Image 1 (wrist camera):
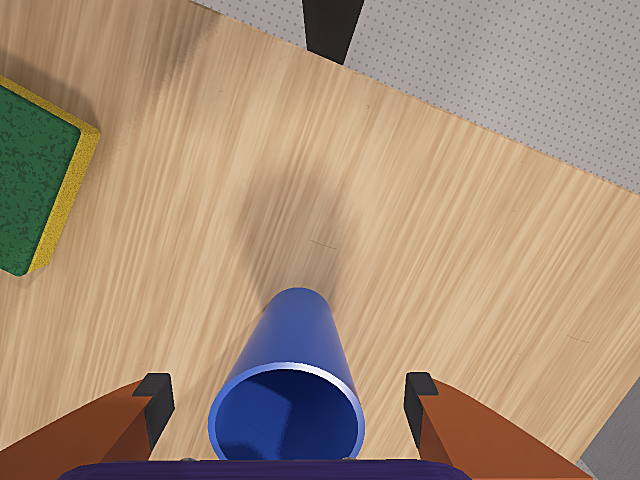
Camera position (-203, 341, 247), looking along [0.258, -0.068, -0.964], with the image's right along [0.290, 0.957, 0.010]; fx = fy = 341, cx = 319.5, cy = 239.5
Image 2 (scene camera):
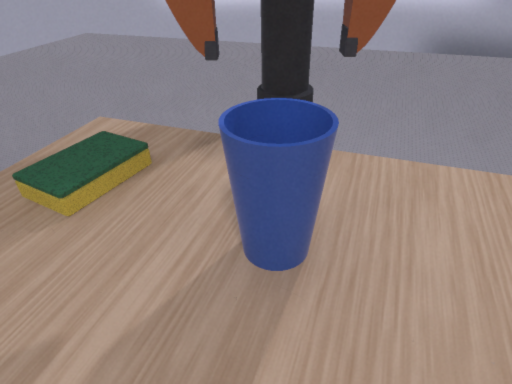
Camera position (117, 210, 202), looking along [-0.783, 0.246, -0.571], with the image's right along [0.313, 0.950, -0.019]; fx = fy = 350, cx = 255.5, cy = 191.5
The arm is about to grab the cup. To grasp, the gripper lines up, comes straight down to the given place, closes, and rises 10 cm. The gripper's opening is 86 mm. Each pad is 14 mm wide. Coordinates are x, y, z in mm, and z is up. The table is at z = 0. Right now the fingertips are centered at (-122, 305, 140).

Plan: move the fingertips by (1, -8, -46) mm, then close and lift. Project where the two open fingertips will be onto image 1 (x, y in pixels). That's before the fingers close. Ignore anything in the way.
(196, 333) and (366, 333)

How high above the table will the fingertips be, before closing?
93 mm

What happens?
It slips out as the fingers close.

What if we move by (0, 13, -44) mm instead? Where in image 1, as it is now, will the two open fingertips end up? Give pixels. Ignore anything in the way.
(234, 323) and (408, 322)

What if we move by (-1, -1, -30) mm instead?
(197, 345) and (385, 345)

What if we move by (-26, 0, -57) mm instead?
(198, 273) and (365, 273)

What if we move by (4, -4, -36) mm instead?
(199, 348) and (379, 347)

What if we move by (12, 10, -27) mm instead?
(227, 366) and (417, 365)

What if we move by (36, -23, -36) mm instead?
(188, 410) and (359, 410)

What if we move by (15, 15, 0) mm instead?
(224, 412) and (450, 412)

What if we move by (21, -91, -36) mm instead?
(51, 420) and (221, 419)
